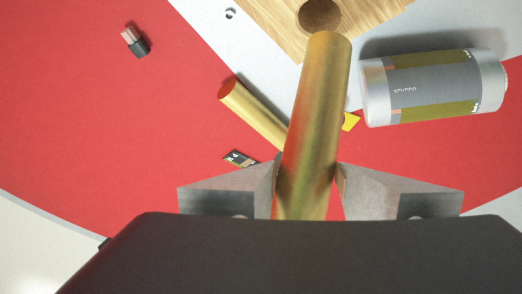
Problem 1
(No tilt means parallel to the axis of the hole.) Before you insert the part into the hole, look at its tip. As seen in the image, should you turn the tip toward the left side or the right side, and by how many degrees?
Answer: The left side, 15 degrees

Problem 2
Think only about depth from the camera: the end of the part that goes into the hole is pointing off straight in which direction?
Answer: Toward the camera

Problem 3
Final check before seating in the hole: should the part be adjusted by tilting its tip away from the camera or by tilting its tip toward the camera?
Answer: It should be adjusted by tilting its tip 15° away from the camera.

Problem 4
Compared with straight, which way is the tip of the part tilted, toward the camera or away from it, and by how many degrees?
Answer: Toward the camera, 15°

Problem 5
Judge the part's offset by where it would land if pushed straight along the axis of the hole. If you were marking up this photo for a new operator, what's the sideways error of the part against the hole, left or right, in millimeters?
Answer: Right, 3 mm

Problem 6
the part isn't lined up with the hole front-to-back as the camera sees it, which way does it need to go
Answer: forward, toward the camera

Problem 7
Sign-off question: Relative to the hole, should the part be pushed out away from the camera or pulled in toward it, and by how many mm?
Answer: In toward the camera, 8 mm

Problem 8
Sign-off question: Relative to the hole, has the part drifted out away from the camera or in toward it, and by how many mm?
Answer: Out away from the camera, 8 mm
